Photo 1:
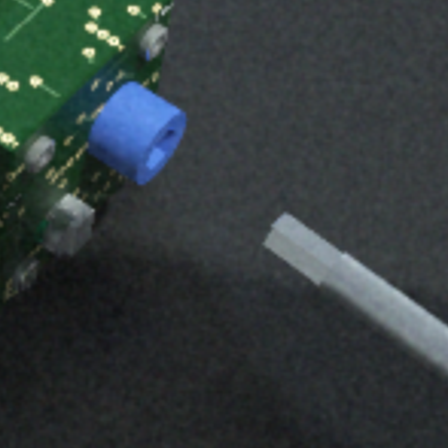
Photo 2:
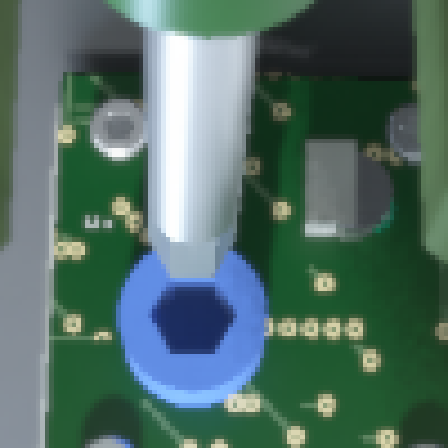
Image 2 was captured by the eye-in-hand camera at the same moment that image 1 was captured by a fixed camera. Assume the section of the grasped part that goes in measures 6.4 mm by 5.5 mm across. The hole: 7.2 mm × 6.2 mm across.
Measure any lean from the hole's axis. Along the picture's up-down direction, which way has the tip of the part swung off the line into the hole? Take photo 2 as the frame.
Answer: Downward
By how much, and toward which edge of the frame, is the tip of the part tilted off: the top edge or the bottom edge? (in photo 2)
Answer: 5° toward the bottom edge
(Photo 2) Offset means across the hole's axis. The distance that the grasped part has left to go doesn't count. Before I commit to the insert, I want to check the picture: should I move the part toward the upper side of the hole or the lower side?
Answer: Move it toward the lower side in the picture.
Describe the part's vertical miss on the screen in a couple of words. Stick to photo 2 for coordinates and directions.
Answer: Too far up
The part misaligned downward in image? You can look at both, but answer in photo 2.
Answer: No
